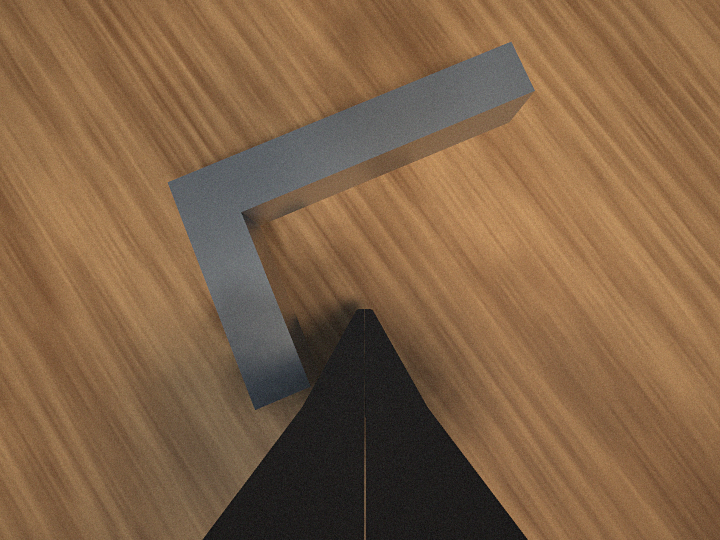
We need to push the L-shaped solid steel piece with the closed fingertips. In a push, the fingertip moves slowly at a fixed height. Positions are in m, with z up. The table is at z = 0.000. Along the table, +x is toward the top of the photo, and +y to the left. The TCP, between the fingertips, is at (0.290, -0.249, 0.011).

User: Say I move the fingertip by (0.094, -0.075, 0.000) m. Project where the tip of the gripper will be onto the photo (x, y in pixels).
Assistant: (574, 50)

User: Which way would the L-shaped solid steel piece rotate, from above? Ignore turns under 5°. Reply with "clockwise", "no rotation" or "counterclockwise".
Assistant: no rotation
